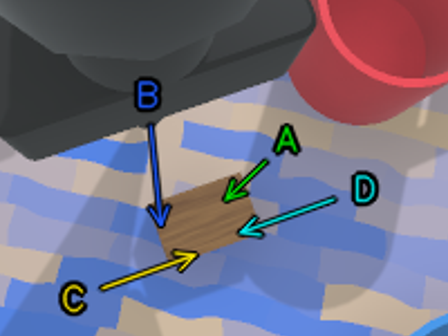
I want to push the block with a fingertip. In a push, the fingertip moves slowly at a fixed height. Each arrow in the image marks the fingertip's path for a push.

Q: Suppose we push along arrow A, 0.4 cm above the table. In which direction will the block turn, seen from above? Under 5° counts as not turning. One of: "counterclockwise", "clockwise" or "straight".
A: straight
